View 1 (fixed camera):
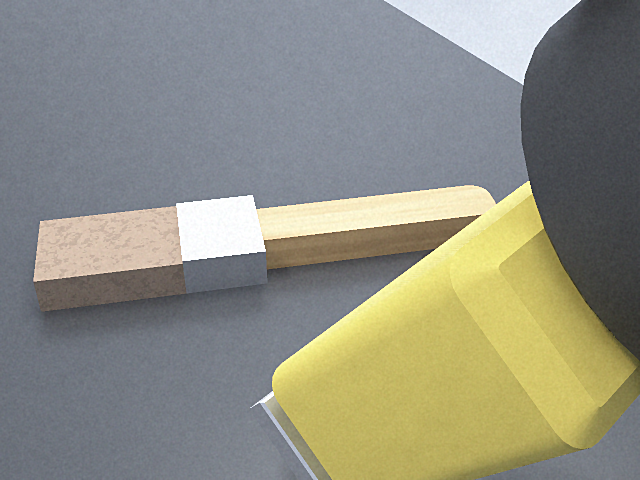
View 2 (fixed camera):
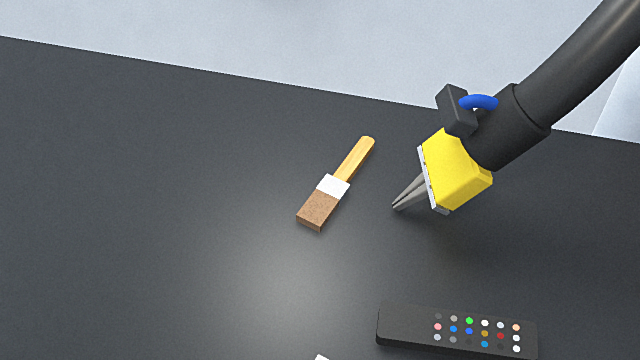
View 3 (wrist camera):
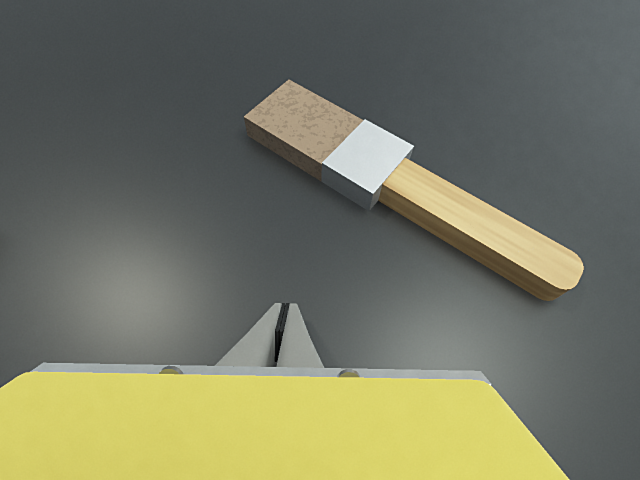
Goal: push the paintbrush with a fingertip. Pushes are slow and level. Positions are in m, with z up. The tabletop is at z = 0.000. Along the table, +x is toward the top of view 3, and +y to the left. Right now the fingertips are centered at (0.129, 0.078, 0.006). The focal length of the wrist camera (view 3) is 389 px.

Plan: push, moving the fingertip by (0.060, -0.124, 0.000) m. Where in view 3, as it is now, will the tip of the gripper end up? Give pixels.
(574, 185)

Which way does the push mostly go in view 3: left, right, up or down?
right

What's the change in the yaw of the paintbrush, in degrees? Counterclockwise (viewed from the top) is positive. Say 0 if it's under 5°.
31

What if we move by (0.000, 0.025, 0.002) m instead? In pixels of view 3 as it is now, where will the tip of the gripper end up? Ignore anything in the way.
(214, 314)

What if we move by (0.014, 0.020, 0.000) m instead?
(234, 280)
